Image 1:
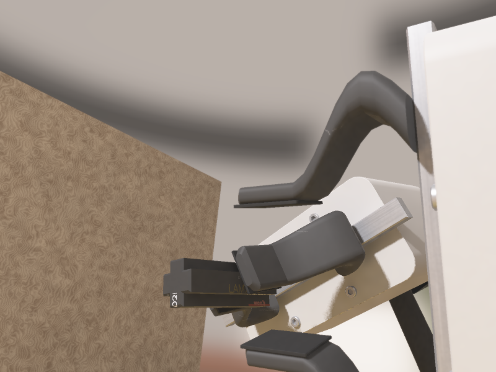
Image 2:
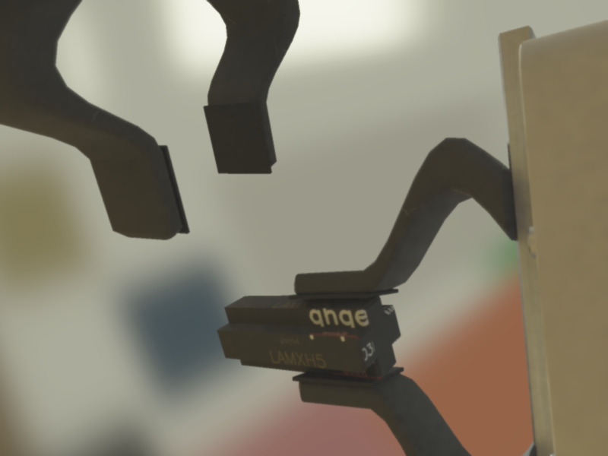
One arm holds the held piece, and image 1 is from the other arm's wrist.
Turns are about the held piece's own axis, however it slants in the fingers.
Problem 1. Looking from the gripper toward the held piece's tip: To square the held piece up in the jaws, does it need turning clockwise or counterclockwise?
Clockwise
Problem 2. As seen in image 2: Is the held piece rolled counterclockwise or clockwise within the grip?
Counterclockwise
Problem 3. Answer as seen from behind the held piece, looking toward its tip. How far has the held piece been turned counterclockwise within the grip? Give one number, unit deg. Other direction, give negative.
19
